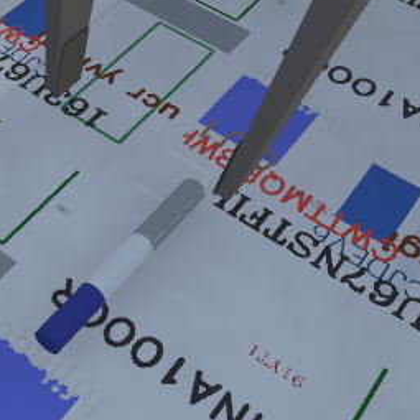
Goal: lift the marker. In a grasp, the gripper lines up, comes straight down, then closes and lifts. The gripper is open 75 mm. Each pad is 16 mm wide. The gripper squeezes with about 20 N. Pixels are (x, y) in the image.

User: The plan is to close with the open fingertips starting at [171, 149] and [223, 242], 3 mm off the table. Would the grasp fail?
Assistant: Yes.
